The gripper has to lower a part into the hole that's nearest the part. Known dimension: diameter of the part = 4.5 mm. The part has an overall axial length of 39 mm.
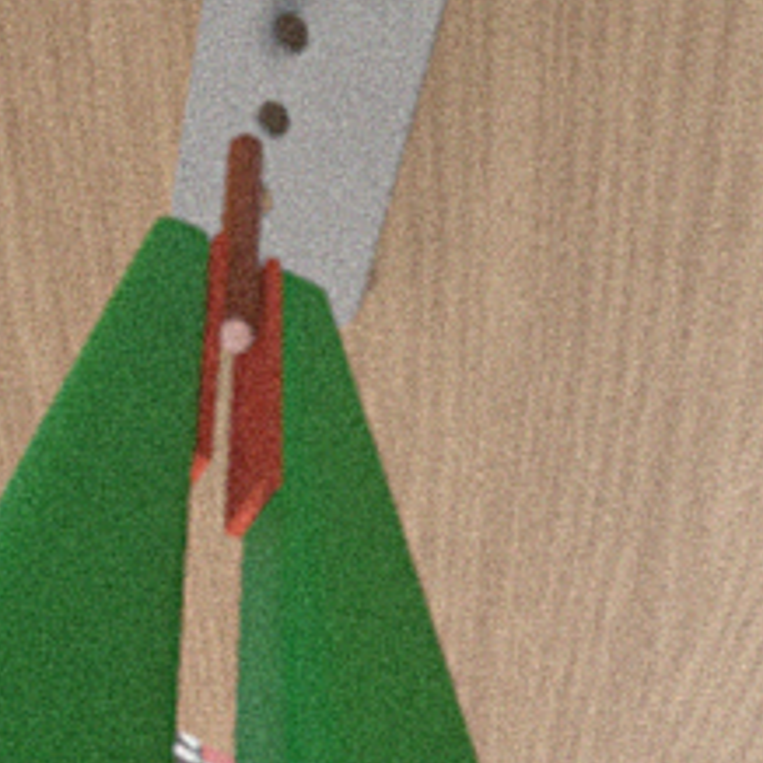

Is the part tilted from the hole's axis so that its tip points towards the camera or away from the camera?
away
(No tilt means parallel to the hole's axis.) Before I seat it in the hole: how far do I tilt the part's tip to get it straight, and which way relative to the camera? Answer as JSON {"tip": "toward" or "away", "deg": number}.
{"tip": "toward", "deg": 26}
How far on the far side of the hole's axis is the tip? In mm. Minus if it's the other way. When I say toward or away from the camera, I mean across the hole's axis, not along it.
-2.2
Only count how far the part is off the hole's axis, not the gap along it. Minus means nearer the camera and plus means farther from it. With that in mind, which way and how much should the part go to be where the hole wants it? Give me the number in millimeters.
+2.2 mm
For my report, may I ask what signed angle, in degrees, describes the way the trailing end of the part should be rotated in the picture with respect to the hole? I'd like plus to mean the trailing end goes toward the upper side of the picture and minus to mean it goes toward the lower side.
+22°
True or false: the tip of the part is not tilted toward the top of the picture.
False
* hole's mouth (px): (271, 118)
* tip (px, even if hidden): (245, 147)
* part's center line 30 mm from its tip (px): (237, 283)
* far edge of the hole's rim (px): (258, 126)
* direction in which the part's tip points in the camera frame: [-0.03, -0.57, 0.82]
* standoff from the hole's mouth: 9.8 mm
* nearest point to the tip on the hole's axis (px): (227, 142)
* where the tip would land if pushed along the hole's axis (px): (289, 123)
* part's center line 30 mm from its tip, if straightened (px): (80, 239)
